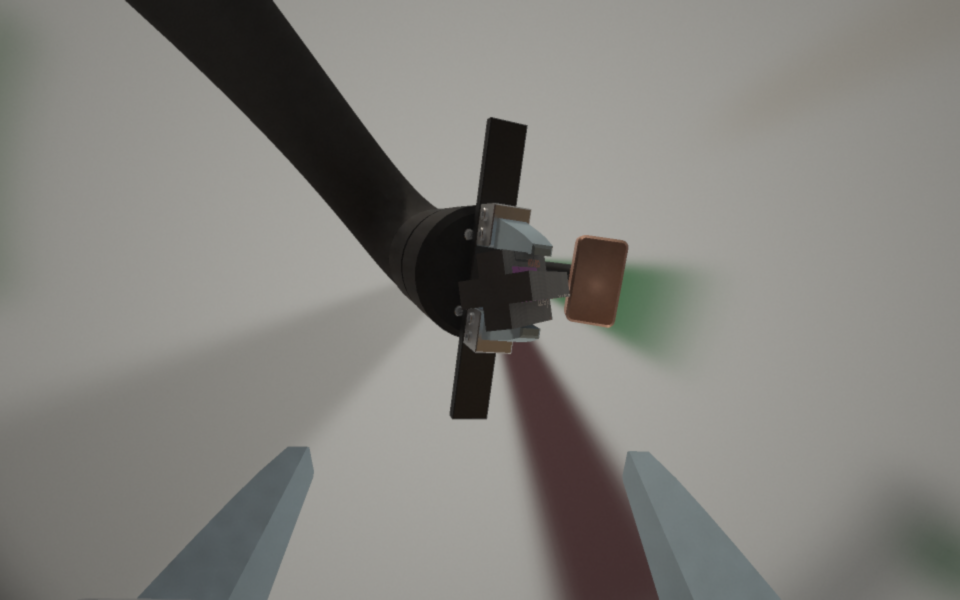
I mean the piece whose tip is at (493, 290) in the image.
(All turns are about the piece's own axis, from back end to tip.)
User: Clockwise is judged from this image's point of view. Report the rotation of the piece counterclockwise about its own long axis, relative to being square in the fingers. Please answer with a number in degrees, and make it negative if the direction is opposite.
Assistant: +17

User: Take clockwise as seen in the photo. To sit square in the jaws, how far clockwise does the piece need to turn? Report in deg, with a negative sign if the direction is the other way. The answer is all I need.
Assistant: +17

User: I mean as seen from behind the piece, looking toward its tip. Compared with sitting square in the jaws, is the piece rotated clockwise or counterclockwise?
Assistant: clockwise
